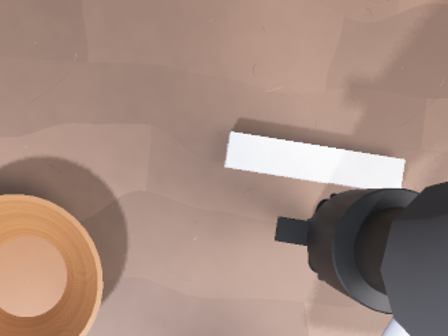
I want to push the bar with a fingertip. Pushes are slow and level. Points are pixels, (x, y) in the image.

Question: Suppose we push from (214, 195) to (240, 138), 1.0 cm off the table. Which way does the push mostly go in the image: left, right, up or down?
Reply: up

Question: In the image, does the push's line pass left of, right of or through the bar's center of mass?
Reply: Left of it

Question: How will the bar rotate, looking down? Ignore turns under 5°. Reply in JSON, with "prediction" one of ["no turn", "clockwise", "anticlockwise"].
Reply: {"prediction": "clockwise"}
